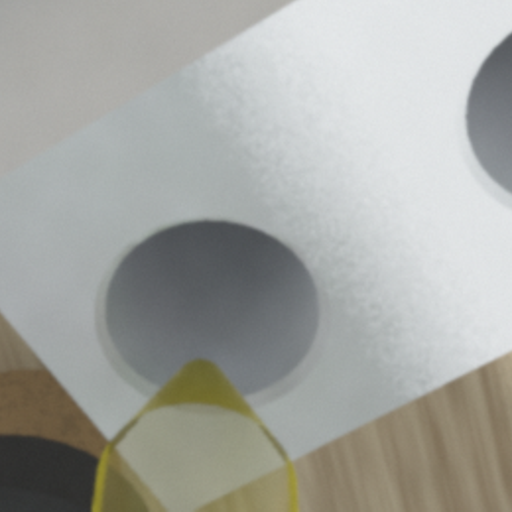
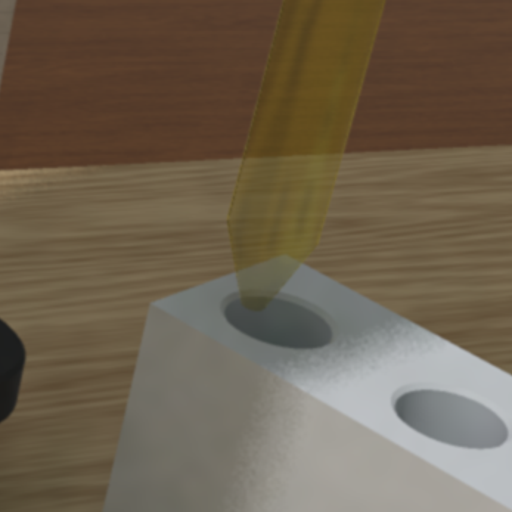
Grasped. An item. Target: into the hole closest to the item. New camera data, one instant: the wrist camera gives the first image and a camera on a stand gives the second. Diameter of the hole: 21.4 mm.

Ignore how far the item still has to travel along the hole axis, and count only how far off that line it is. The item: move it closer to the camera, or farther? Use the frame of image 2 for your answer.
Farther
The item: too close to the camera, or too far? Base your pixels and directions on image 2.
Too close
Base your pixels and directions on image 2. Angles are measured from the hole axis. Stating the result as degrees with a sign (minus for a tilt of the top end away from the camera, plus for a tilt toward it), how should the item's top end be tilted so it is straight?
+3°
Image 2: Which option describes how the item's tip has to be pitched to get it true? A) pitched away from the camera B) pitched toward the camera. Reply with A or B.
A
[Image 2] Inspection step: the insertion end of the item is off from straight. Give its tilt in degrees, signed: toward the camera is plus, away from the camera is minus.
3°
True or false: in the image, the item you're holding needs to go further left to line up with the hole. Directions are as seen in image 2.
False
